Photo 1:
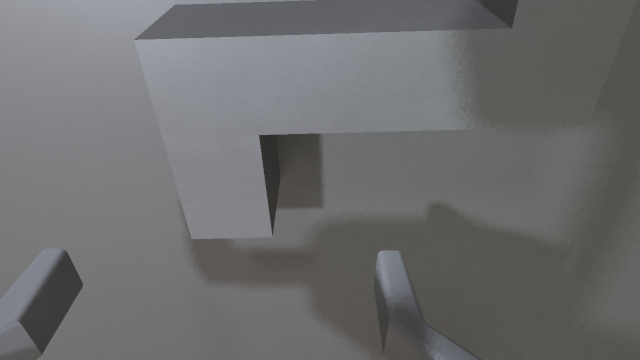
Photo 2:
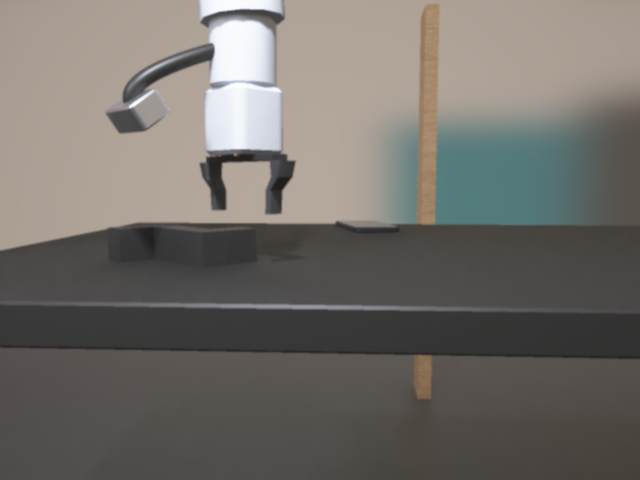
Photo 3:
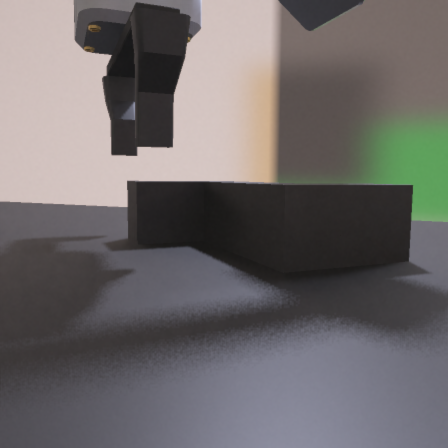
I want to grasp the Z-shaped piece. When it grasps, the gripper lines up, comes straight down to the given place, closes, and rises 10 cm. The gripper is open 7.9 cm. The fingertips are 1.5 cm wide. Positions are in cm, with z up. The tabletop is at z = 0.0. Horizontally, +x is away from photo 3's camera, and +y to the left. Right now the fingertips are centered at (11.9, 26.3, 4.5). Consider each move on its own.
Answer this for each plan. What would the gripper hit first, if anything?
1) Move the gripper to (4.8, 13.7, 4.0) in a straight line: Nothing
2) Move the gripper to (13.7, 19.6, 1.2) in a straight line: The Z-shaped piece
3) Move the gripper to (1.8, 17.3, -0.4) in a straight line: The Z-shaped piece
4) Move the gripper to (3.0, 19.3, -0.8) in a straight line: The Z-shaped piece
